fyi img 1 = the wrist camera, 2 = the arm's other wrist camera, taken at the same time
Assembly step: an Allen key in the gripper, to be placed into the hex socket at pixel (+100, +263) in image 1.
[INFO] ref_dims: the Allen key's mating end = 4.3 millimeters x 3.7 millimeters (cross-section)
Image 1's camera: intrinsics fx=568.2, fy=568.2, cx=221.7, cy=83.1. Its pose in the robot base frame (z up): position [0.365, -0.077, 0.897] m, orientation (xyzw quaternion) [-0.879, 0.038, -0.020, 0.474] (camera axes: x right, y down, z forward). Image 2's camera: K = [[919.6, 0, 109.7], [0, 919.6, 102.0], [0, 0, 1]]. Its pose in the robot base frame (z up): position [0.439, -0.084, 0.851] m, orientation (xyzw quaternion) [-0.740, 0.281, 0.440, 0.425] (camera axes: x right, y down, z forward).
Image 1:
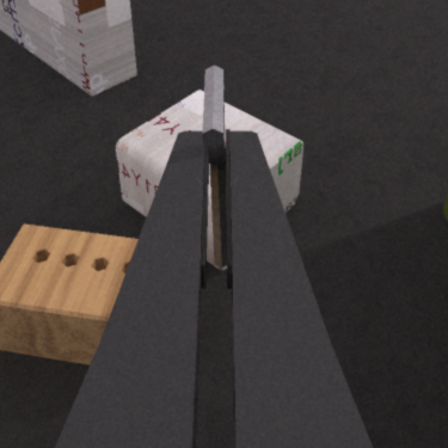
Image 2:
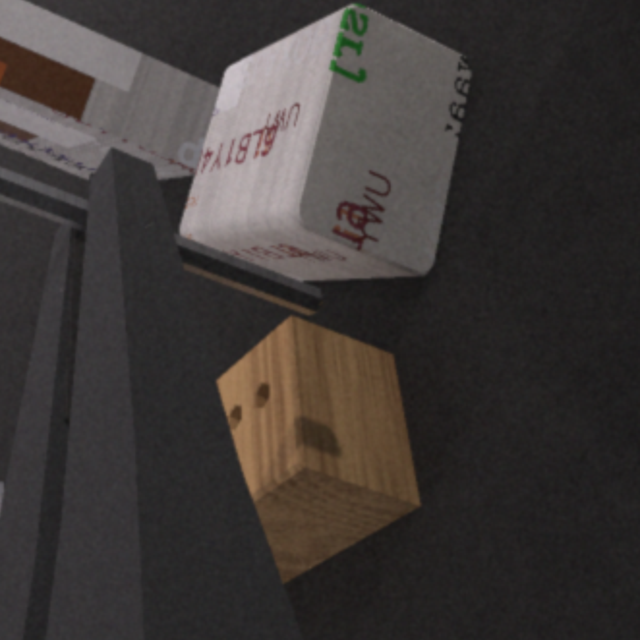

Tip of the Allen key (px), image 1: [221, 262]
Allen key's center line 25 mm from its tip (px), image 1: [218, 189]
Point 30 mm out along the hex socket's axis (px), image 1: [85, 181]
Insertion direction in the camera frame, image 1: [0.00, 0.84, 0.55]
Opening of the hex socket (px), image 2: [234, 417]
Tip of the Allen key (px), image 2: [315, 302]
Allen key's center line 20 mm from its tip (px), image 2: [196, 257]
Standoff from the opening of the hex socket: 7 mm
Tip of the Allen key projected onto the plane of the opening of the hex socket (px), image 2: [353, 317]
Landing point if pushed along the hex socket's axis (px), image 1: [221, 279]
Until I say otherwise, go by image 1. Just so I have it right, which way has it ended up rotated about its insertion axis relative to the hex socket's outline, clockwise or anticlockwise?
Anticlockwise
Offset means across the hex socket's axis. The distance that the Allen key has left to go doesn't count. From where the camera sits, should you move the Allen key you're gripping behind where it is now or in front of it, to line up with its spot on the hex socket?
Behind
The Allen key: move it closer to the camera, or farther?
Farther
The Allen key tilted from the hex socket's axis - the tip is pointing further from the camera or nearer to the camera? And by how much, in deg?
1.0° nearer
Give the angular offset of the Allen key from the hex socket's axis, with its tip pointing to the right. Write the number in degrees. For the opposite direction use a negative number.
1.4
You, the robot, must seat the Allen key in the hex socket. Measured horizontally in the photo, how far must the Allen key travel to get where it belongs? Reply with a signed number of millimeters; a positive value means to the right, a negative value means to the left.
-32 mm
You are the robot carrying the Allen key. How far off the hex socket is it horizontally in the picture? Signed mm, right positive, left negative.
+32 mm
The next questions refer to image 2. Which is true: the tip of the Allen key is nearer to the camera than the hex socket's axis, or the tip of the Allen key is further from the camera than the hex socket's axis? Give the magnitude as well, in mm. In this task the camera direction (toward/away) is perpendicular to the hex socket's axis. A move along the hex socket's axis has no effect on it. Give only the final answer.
26 mm nearer
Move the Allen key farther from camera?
Yes
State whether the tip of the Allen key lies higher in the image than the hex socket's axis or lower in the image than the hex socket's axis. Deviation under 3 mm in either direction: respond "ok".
Higher
